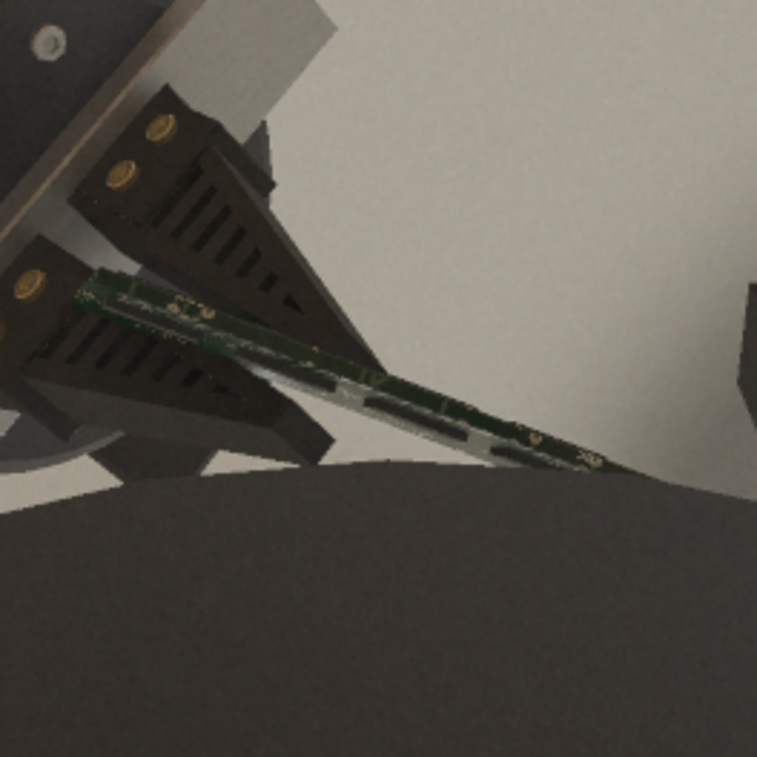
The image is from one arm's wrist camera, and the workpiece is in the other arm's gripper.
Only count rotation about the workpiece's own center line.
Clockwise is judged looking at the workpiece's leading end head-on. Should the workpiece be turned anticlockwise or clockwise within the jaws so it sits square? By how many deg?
clockwise, 18.5 degrees
